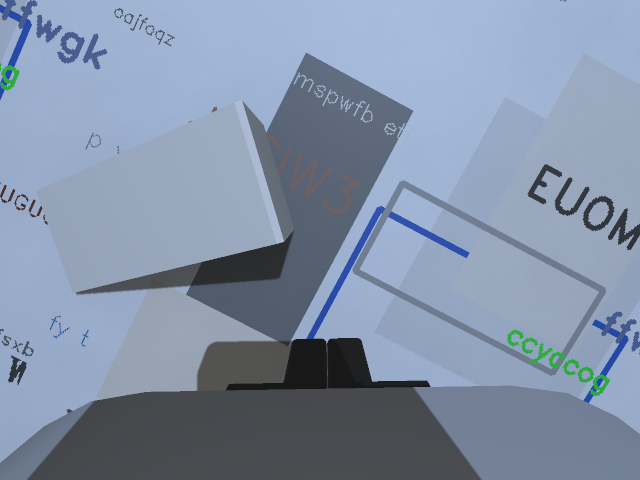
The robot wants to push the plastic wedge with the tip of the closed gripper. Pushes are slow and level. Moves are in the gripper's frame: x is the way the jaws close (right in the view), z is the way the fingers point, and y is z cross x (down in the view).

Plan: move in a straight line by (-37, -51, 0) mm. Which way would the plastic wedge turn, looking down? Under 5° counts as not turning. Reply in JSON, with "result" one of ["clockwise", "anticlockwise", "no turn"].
{"result": "anticlockwise"}

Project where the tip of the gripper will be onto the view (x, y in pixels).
(202, 203)

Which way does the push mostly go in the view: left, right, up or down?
up

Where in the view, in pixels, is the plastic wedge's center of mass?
(187, 201)

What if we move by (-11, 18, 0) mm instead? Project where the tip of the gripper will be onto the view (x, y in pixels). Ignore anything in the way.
(292, 419)

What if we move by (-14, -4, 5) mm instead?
(284, 347)

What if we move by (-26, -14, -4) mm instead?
(241, 328)

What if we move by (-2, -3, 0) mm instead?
(320, 354)

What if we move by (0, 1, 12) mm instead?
(328, 352)
